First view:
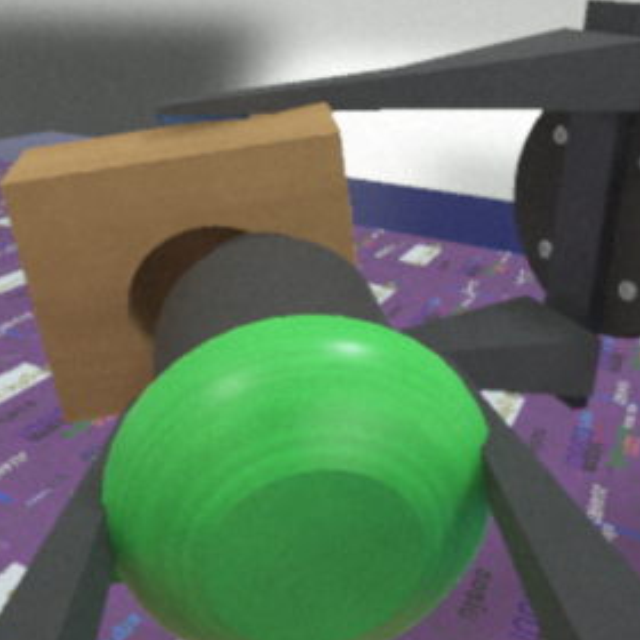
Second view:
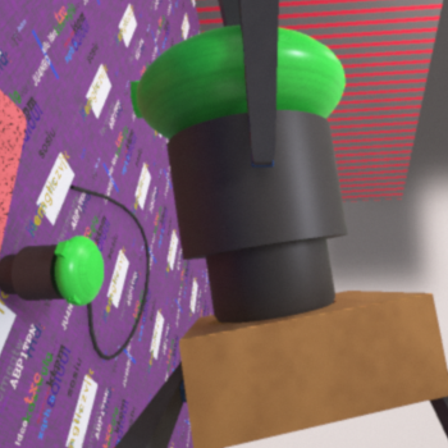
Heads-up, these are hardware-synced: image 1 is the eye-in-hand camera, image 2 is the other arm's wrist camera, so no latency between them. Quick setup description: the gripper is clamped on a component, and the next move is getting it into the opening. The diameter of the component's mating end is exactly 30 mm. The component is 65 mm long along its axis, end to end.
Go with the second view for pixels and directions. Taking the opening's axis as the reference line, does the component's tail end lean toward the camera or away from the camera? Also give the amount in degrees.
3° toward
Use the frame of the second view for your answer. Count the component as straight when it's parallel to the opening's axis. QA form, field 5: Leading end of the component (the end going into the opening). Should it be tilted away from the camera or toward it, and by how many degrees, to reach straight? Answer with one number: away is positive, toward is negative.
-3°
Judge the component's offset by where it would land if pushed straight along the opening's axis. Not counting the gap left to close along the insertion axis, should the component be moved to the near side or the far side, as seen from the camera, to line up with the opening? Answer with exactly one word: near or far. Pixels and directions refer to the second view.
far
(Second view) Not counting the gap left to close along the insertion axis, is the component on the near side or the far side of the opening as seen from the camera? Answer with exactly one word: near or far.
near
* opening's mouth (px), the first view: (214, 305)
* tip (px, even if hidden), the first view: (261, 299)
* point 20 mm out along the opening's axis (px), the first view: (214, 362)
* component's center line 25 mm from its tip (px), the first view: (276, 371)
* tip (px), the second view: (276, 310)
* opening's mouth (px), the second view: (272, 311)
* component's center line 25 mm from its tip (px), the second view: (260, 210)
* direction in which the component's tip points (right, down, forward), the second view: [0.16, 0.99, -0.06]
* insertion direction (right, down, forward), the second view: [0.17, 0.98, -0.10]
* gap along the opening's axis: 0.8 mm
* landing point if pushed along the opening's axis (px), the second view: (276, 313)
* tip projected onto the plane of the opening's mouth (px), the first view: (261, 297)
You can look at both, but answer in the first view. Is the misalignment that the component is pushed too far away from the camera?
No
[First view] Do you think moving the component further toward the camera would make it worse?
Yes
